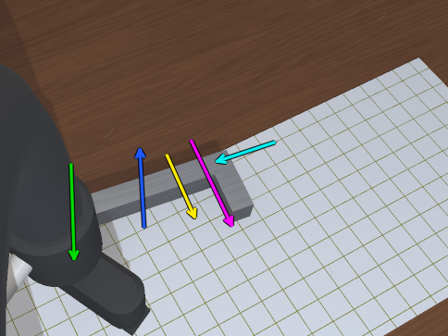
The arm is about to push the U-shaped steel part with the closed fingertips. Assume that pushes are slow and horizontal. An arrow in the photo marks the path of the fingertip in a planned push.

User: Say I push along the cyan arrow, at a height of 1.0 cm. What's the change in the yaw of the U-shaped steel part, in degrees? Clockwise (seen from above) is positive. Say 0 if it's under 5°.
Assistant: 0
